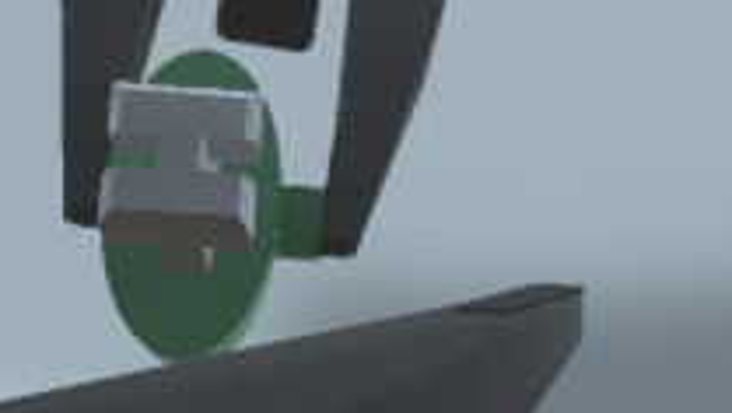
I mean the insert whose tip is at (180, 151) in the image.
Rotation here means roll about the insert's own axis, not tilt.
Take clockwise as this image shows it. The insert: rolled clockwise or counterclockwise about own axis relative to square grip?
counterclockwise
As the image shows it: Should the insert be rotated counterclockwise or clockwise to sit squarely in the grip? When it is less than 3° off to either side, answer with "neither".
clockwise
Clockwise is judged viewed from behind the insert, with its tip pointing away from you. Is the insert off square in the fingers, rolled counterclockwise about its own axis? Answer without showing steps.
no
